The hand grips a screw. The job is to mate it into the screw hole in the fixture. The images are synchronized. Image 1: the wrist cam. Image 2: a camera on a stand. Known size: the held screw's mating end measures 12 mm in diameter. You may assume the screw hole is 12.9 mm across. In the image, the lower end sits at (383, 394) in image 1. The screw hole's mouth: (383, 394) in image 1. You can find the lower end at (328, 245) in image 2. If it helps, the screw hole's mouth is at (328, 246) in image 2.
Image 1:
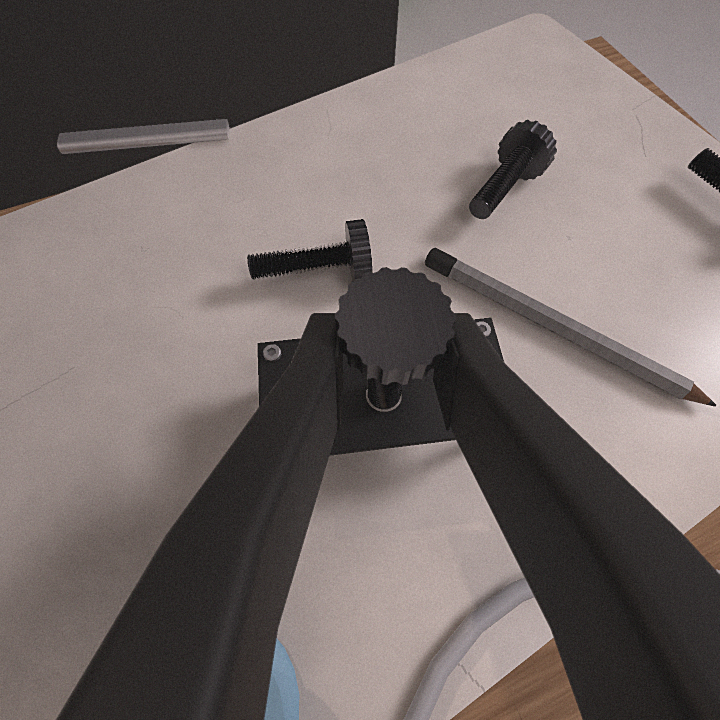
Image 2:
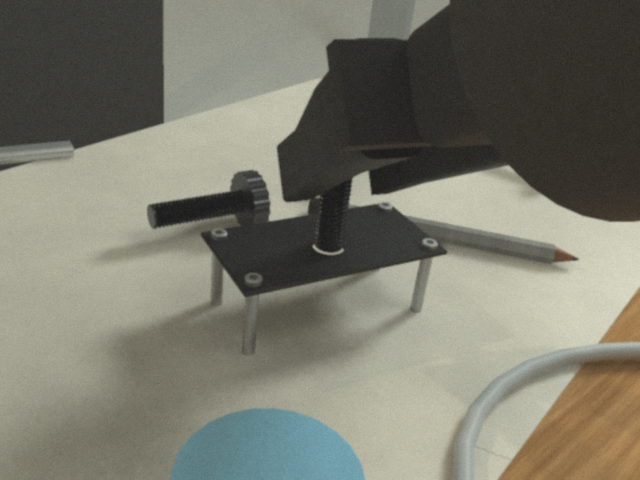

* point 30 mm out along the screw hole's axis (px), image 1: (389, 358)
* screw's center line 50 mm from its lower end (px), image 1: (394, 325)
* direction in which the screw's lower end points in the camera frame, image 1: [0.00, 0.41, 0.91]
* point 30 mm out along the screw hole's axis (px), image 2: (337, 178)
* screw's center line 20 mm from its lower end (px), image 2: (334, 201)
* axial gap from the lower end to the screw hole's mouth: 0 mm
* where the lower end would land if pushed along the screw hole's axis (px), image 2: (328, 246)
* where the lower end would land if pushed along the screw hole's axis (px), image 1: (383, 394)
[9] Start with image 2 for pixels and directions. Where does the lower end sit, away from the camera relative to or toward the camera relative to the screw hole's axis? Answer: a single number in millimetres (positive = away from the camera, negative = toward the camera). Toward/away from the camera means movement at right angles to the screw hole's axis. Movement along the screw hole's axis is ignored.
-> 0
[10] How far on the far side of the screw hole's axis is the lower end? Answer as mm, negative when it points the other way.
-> 0
